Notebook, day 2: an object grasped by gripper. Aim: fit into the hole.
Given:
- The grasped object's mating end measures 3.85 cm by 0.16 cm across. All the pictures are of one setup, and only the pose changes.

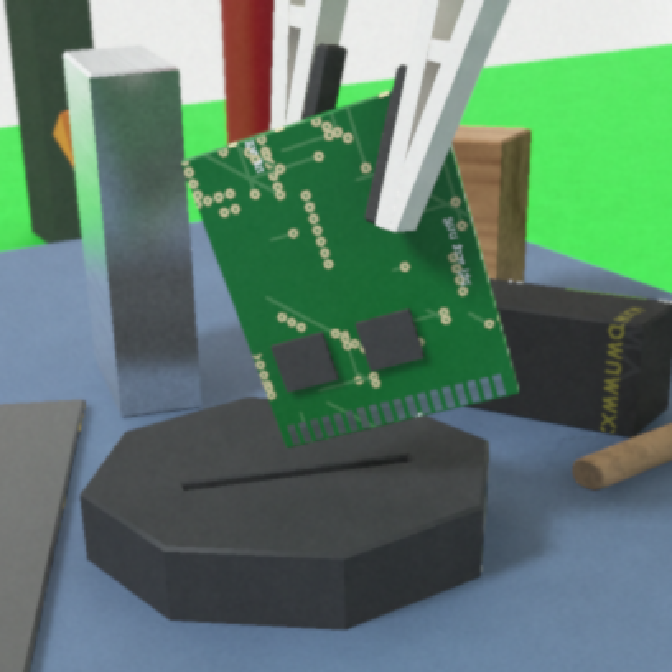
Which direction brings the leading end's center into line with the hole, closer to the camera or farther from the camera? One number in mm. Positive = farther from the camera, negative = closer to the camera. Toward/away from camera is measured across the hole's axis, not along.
8.0
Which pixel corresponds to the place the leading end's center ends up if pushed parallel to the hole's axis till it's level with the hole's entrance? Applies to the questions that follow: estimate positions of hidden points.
[398, 488]
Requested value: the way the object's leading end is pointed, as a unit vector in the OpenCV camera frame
[0.35, 0.82, 0.45]

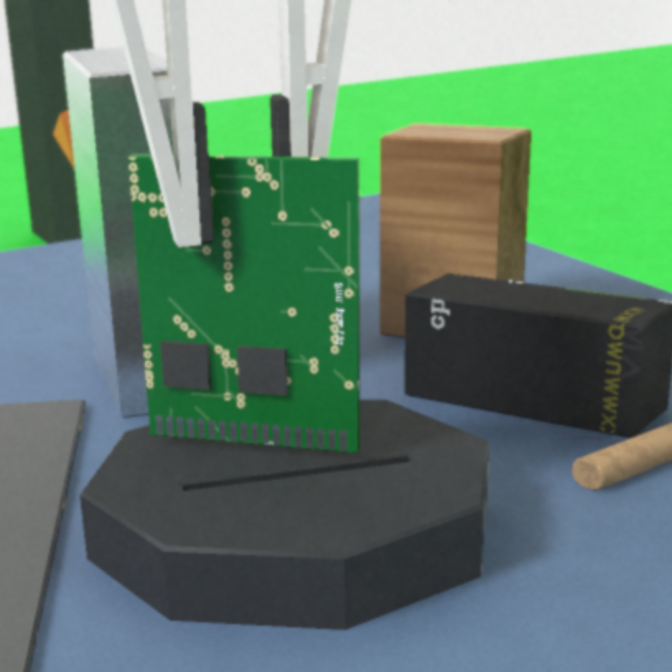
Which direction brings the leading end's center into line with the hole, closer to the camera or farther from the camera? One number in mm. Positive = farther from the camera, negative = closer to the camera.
-9.6
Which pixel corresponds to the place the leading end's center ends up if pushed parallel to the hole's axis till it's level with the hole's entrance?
[252, 452]
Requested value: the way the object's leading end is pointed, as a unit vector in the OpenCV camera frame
[0.05, 0.87, 0.48]

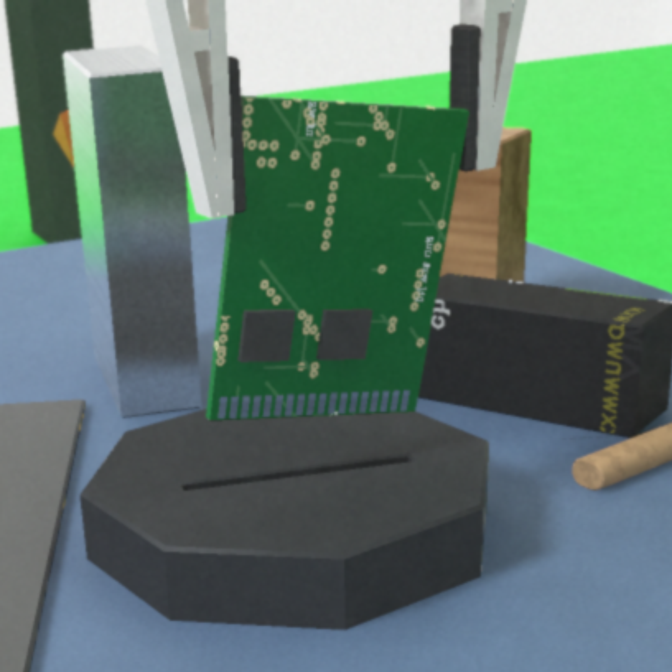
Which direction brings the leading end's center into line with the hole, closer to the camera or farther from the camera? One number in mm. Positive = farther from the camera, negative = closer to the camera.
2.4
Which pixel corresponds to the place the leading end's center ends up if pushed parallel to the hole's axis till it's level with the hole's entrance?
[315, 476]
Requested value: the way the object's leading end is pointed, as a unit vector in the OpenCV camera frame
[-0.10, 0.89, 0.44]

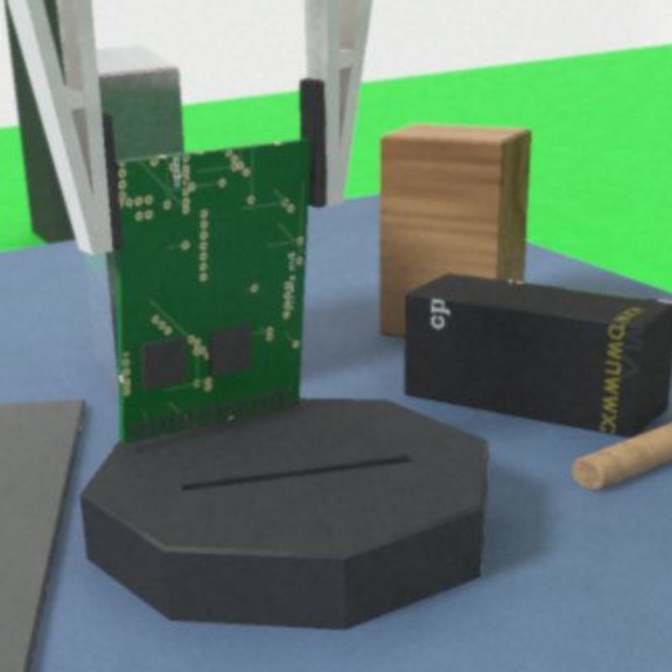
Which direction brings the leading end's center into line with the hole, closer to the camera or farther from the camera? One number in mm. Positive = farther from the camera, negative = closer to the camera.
-22.7
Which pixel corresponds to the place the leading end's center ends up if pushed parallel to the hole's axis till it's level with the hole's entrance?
[212, 427]
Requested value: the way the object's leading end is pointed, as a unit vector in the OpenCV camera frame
[-0.01, 0.87, 0.49]

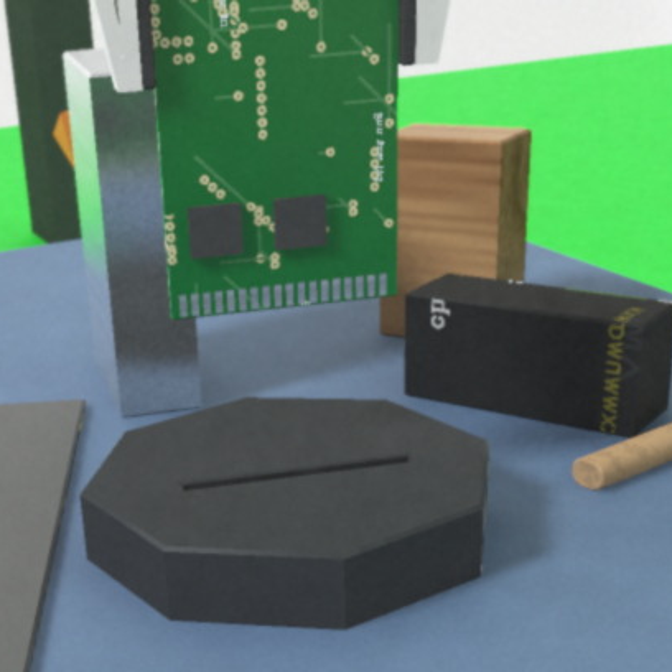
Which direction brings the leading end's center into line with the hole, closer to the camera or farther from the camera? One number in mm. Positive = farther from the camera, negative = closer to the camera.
-8.5
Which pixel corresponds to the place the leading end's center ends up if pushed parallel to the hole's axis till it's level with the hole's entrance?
[289, 453]
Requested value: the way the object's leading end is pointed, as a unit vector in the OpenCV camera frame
[0.06, 0.88, 0.46]

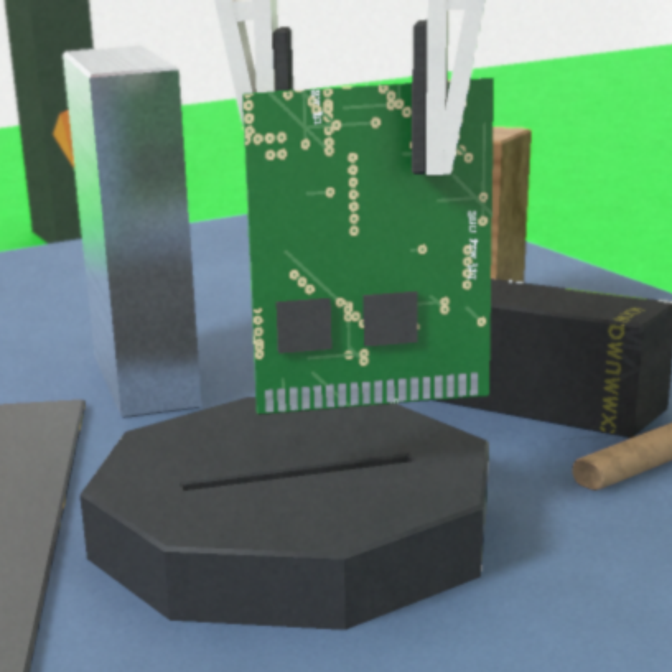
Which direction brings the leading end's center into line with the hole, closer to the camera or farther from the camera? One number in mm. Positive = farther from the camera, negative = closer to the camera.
2.4
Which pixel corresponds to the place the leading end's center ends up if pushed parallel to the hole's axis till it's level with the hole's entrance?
[373, 475]
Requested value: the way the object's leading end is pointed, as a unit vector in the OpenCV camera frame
[0.06, 0.93, 0.36]

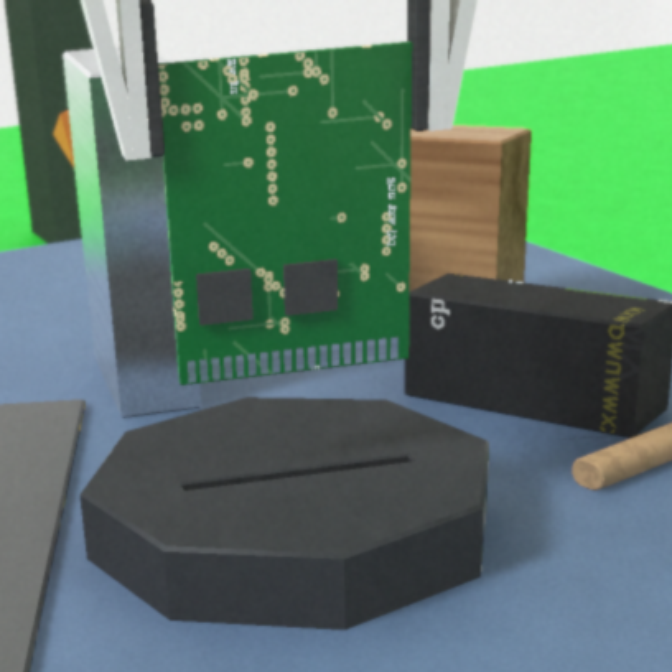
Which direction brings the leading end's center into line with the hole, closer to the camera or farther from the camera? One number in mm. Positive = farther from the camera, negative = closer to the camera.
0.0
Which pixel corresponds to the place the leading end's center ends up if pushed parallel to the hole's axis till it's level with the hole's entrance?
[297, 471]
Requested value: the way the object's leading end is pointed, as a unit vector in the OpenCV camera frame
[0.06, 0.88, 0.47]

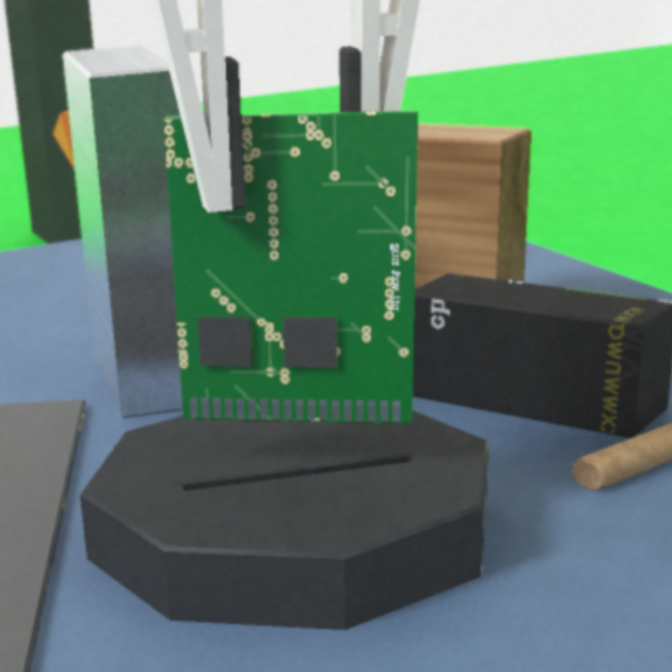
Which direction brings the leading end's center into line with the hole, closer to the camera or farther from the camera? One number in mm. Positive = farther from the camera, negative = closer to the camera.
-0.3
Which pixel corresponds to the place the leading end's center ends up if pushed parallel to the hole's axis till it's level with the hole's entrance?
[297, 471]
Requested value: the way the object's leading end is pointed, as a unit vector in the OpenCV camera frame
[0.05, 0.88, 0.48]
